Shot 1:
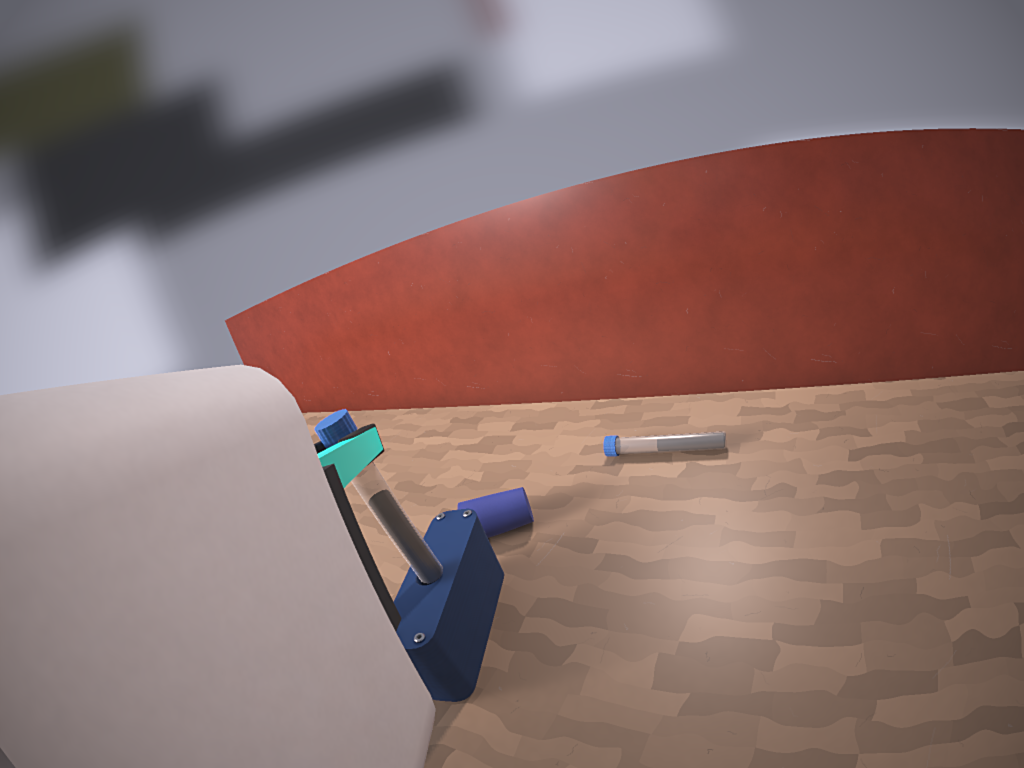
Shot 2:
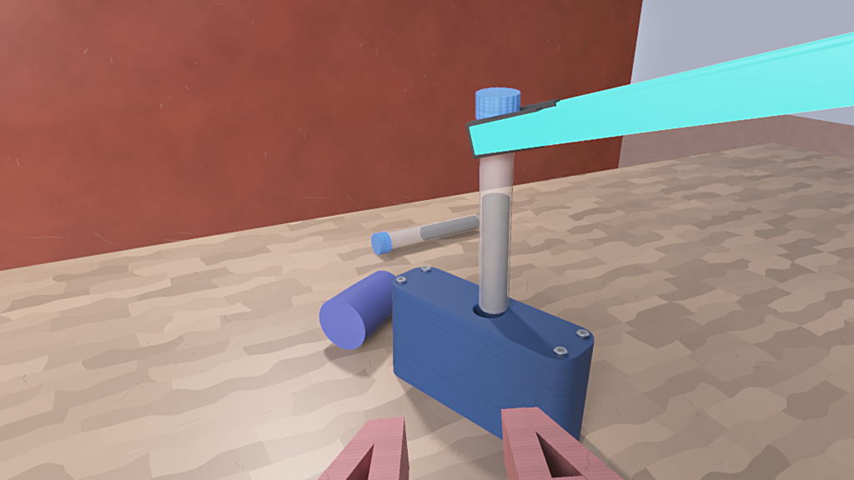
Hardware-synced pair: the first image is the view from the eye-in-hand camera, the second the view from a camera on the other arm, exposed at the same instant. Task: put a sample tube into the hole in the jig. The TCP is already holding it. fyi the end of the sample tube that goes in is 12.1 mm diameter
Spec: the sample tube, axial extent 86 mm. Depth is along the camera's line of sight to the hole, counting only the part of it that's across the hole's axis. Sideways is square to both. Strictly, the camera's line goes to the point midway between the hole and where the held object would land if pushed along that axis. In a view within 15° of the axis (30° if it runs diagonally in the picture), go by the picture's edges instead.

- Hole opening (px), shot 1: (428, 575)
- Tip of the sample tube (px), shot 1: (432, 574)
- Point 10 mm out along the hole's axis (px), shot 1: (419, 560)
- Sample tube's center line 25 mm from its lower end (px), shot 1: (405, 536)
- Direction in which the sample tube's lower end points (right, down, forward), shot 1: [0.38, 0.86, 0.35]
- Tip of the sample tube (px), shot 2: (493, 306)
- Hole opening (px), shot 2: (488, 309)
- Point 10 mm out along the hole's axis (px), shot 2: (490, 287)
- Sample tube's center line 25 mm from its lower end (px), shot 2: (494, 252)
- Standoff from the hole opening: 0.6 mm
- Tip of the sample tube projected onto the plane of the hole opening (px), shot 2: (493, 307)
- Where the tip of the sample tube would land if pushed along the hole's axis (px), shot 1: (433, 575)
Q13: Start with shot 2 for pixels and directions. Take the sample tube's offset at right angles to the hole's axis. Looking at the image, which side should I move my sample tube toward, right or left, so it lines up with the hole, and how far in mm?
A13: Left, 1.9 mm
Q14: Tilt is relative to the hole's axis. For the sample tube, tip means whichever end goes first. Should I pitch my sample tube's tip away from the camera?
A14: No.
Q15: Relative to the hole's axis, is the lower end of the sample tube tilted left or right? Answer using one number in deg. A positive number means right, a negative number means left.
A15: +2
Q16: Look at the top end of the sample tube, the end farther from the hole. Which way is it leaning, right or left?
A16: Left
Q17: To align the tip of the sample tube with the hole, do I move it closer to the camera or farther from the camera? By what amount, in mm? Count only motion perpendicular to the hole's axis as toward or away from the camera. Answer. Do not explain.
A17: 2.0 mm closer
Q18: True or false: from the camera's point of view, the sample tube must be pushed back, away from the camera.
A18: False
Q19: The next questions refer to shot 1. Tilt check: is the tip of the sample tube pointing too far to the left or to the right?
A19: right
